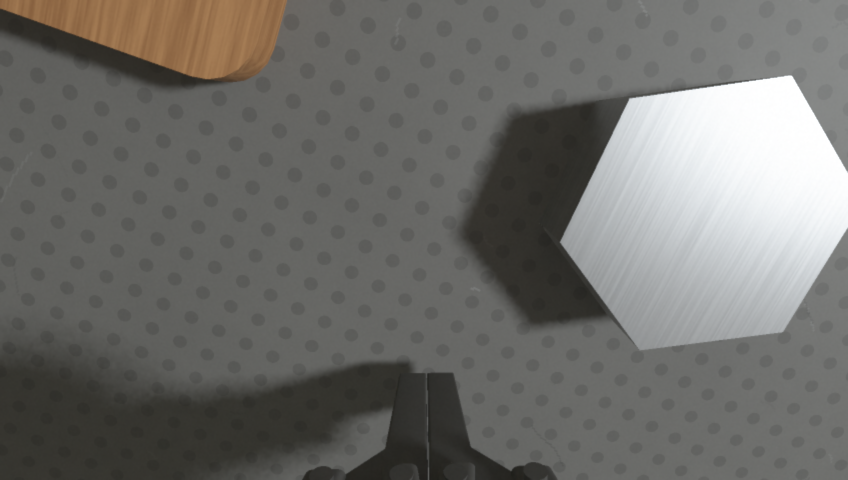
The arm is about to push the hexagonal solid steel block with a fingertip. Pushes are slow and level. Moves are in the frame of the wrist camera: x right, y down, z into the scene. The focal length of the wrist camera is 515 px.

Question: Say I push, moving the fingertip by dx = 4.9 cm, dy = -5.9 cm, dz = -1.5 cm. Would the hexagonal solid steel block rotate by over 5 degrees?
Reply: Yes.
